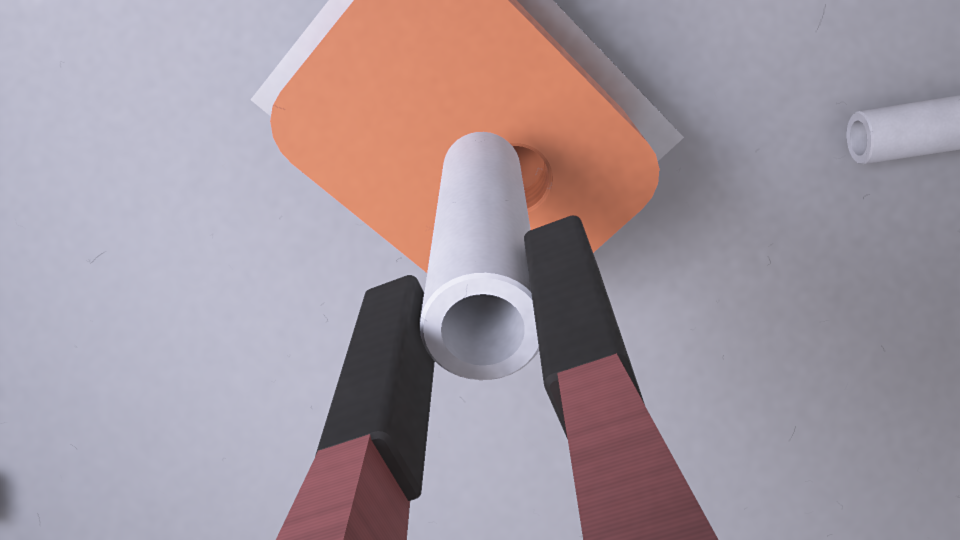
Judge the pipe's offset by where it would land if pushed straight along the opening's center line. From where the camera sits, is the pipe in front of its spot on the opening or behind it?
in front

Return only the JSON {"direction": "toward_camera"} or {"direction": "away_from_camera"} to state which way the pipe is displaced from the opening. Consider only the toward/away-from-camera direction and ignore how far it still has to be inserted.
{"direction": "toward_camera"}

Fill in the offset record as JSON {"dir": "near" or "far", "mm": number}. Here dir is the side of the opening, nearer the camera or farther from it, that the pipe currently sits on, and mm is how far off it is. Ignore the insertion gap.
{"dir": "near", "mm": 9}

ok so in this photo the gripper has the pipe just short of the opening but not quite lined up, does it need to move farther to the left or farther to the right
farther to the right
